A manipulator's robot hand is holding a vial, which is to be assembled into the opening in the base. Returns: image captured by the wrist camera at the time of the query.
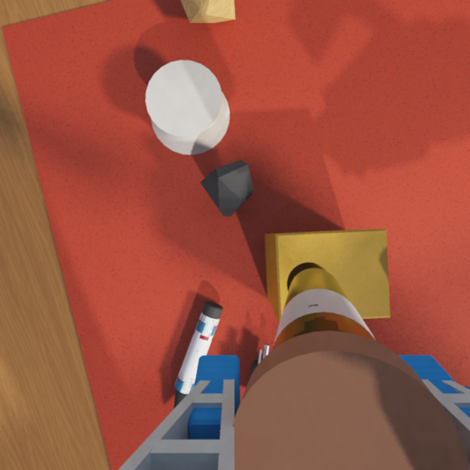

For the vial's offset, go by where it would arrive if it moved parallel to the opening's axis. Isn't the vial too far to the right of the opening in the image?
No

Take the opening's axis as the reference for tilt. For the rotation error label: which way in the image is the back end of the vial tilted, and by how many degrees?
Left, 12°
